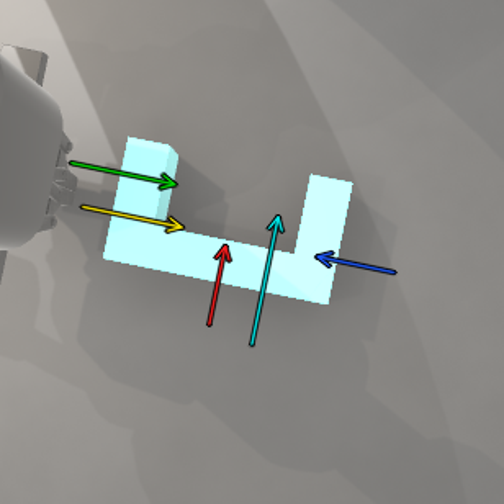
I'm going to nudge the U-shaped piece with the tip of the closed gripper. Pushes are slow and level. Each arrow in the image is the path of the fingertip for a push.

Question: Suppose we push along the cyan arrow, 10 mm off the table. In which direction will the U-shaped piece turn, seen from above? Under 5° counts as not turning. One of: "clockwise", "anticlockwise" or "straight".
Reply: anticlockwise
